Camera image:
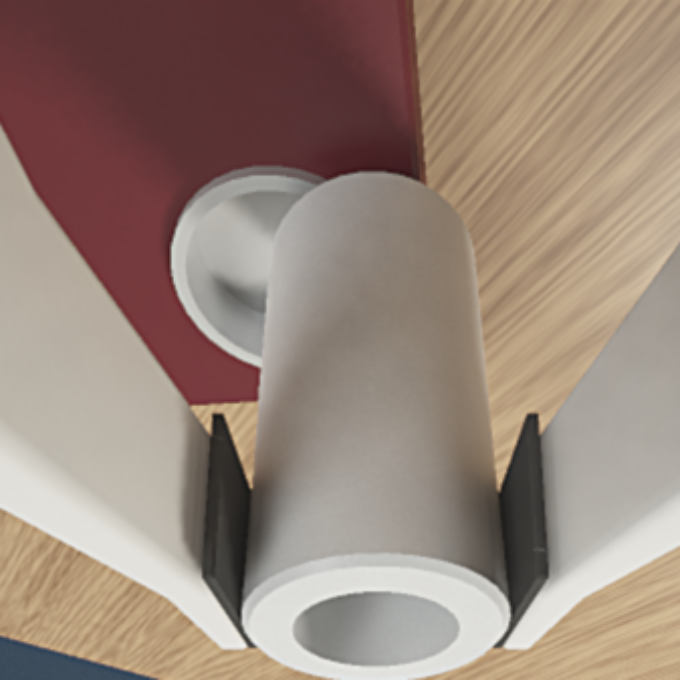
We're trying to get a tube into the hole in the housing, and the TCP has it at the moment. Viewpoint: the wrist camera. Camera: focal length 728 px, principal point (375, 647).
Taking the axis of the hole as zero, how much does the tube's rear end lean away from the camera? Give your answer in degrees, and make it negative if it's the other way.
-1
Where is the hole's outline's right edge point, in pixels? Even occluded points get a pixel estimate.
(381, 304)
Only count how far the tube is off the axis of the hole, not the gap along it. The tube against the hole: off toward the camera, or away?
toward the camera
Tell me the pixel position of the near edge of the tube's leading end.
(390, 173)
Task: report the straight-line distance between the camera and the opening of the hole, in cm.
16.1 cm
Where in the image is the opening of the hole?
(285, 287)
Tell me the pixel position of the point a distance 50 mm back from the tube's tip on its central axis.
(374, 489)
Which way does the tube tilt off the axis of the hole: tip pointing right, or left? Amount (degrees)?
left, 3°
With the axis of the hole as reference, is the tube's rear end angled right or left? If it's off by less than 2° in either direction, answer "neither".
right
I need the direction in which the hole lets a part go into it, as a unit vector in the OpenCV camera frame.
[0.05, -0.90, 0.42]
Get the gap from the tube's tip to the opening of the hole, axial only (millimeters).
2 mm
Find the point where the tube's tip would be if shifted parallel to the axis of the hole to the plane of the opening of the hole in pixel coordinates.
(373, 266)
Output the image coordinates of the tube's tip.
(372, 275)
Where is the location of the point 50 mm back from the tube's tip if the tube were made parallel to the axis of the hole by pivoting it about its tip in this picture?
(355, 490)
